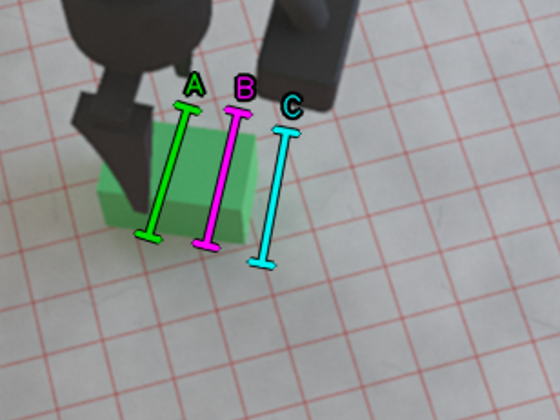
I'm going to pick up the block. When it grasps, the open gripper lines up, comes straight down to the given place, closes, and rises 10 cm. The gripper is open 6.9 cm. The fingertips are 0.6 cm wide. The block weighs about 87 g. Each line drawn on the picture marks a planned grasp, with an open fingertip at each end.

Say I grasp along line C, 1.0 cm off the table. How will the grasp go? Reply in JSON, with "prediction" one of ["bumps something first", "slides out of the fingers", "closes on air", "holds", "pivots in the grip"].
{"prediction": "closes on air"}
